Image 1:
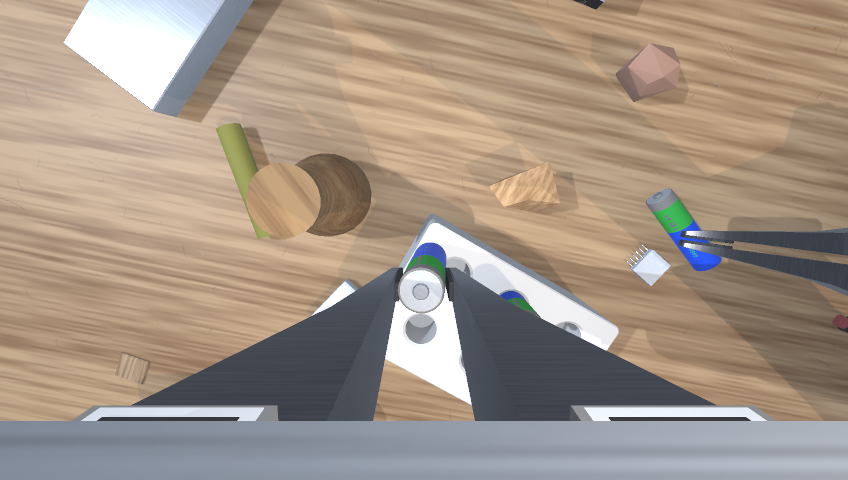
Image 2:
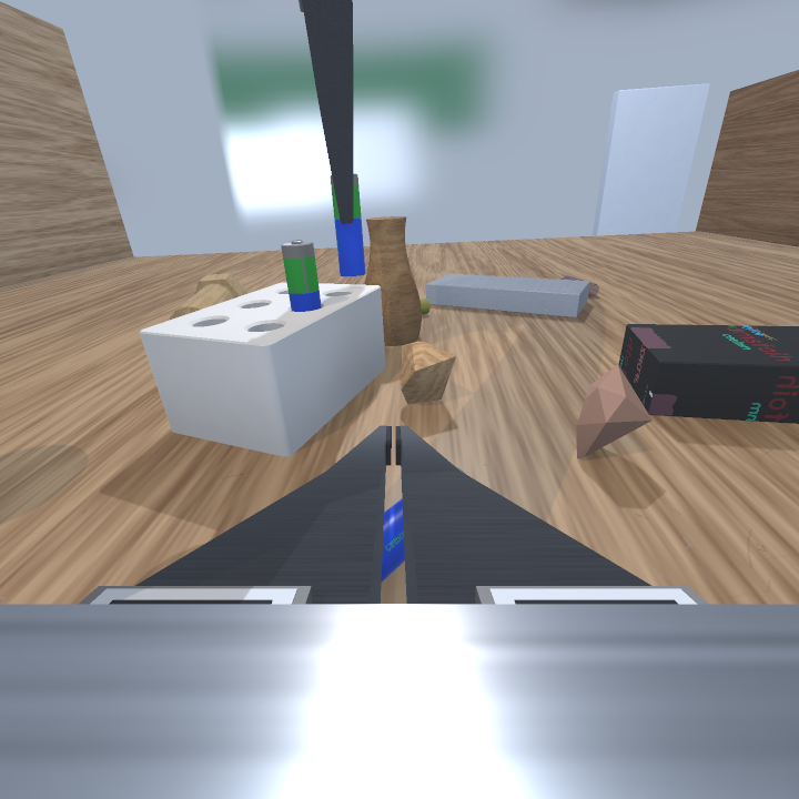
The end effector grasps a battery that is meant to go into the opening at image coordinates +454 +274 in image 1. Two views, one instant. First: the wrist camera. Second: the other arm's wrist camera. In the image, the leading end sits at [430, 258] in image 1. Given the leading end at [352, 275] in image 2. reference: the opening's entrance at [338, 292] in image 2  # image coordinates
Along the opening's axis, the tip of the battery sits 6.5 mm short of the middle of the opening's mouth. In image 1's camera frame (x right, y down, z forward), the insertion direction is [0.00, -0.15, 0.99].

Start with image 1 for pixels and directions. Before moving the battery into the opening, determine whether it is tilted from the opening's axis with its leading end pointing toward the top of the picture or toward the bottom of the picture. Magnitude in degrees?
0°

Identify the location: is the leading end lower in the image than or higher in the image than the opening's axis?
Higher
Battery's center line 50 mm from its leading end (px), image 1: [421, 291]
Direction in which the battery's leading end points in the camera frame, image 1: [0.07, -0.15, 0.99]
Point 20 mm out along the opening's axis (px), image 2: [333, 253]
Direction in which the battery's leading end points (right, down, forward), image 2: [0.06, 0.93, 0.37]
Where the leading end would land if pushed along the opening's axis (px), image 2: [354, 287]
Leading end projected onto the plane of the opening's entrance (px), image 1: [429, 255]

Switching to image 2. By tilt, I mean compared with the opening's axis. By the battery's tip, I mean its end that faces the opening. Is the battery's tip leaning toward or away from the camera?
It's leaning toward the camera.

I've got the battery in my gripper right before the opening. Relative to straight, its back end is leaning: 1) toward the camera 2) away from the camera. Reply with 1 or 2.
2
